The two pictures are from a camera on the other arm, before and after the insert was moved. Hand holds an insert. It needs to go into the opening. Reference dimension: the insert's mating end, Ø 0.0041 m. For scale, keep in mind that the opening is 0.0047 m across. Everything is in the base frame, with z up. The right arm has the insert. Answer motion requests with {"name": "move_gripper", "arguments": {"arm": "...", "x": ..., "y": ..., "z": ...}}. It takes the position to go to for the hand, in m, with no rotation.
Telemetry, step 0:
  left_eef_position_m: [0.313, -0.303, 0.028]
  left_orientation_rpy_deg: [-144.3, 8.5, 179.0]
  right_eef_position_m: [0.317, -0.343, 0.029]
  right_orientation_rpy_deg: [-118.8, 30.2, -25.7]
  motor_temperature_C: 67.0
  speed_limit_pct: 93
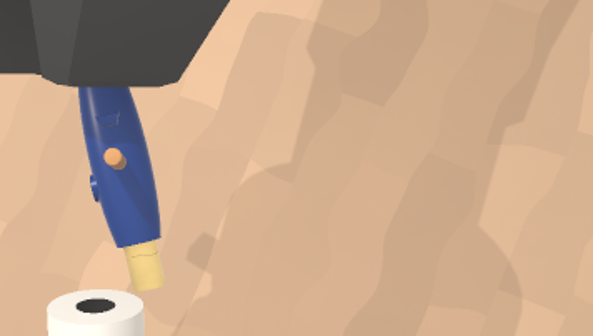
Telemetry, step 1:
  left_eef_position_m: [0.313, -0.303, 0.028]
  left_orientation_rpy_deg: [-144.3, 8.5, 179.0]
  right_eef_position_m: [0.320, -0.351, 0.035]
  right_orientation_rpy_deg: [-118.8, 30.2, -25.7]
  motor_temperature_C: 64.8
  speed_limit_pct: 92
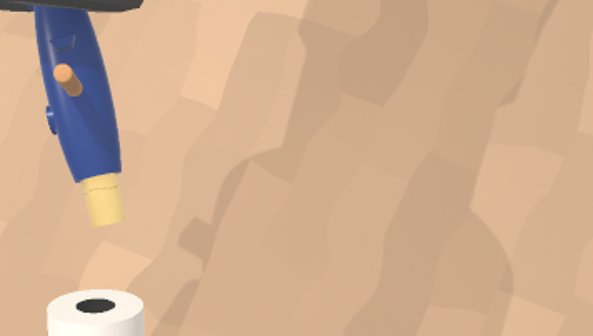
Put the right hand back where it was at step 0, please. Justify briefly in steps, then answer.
Now at [0.320, -0.351, 0.035]
Move by [-0.003, 0.008, -0.006]
x: 0.320 - 0.003 = 0.317
y: -0.351 + 0.008 = -0.343
z: 0.035 - 0.006 = 0.029
Answer: {"name": "move_gripper", "arguments": {"arm": "right", "x": 0.317, "y": -0.343, "z": 0.029}}
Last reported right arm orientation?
[-118.8, 30.2, -25.7]
